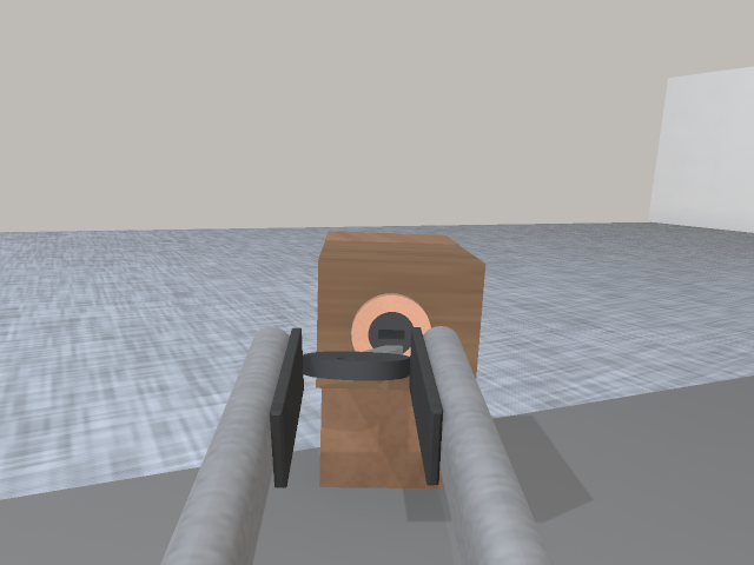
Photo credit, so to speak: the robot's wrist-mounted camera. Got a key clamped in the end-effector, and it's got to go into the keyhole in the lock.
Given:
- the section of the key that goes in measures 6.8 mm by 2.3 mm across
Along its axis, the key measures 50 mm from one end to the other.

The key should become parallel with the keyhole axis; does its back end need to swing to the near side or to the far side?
far side
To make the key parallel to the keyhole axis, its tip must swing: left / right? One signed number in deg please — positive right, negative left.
-12
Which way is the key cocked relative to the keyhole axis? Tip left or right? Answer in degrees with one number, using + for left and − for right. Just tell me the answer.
-12
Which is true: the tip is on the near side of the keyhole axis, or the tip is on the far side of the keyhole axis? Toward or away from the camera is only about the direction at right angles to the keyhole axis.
far side
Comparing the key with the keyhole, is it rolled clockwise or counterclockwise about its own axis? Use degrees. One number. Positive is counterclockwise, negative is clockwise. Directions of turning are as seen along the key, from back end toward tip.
2
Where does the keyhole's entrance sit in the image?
(391, 334)
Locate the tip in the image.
(399, 350)
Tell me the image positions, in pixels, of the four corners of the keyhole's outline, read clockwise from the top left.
(378, 329), (404, 330), (404, 339), (378, 338)
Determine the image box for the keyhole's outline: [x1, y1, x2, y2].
[378, 329, 404, 339]
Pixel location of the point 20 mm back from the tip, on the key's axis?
(381, 356)
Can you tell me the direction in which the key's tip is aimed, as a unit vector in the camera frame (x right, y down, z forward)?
[0.24, 0.05, 0.97]
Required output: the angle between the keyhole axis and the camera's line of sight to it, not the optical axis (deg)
18
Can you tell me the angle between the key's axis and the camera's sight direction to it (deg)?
12
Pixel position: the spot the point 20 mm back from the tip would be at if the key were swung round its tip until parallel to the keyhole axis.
(406, 379)
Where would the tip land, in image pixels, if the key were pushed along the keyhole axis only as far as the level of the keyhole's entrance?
(396, 340)
